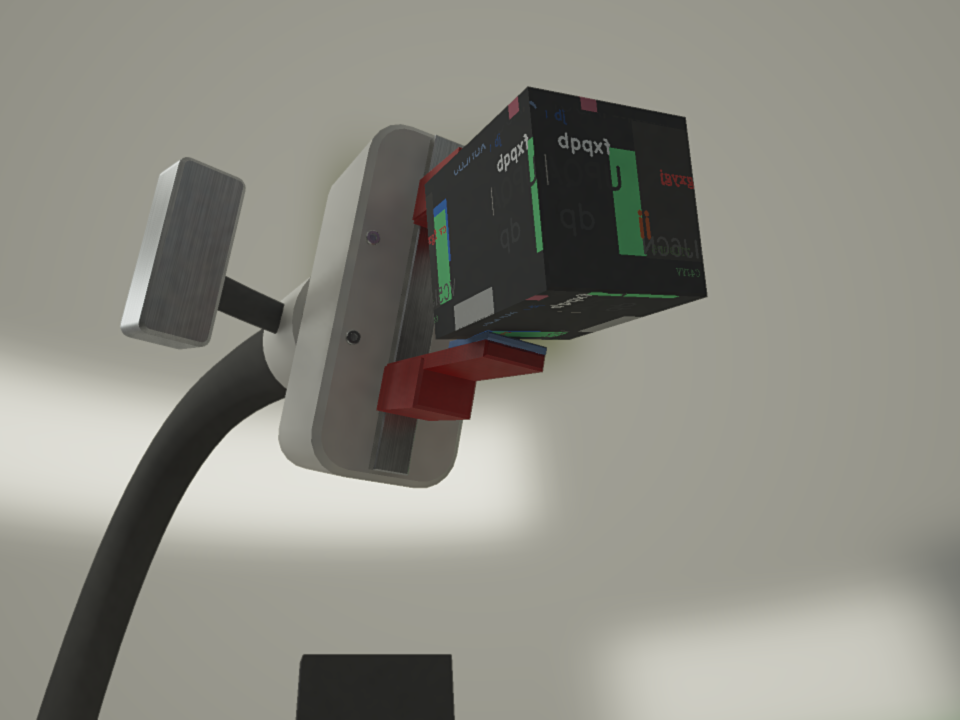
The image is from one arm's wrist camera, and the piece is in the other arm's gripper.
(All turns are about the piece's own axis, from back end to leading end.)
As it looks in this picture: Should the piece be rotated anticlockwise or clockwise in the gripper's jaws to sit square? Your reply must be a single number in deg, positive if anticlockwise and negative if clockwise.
-14

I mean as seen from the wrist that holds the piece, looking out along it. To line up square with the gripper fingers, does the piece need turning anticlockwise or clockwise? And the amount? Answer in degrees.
14° anticlockwise

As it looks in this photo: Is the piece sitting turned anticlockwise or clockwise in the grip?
anticlockwise
